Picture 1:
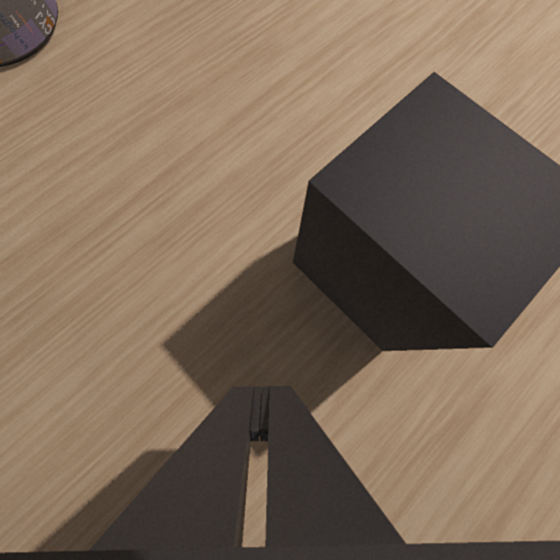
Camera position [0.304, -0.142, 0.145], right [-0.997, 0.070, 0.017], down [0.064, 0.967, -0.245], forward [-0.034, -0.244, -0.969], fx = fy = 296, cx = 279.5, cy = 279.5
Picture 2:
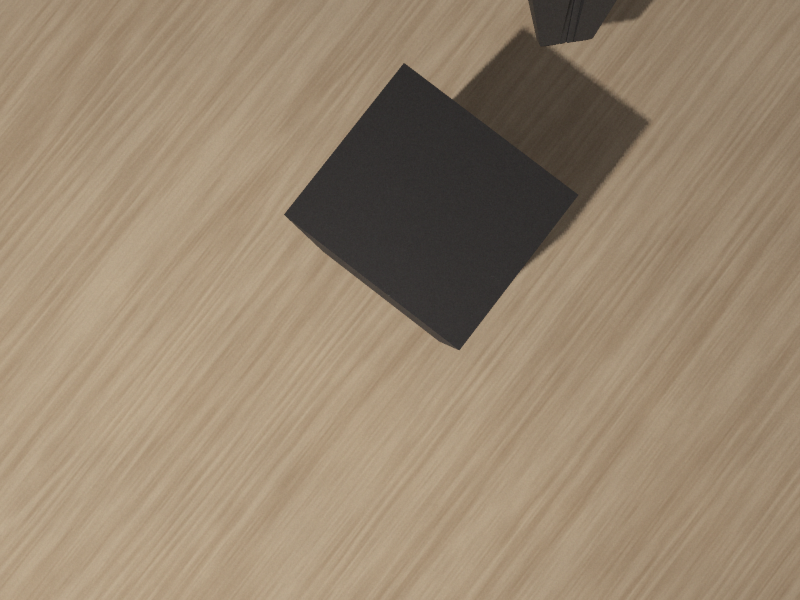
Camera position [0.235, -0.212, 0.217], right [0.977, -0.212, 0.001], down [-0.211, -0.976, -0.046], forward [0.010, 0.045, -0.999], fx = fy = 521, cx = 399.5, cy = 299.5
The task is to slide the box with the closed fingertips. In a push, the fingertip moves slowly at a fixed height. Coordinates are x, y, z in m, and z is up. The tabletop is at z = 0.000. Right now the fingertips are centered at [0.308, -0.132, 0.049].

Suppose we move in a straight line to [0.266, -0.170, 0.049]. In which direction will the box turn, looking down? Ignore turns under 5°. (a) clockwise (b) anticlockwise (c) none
c

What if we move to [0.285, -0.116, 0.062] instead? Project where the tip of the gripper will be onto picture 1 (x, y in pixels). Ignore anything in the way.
[355, 458]

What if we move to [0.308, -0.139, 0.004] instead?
[265, 363]
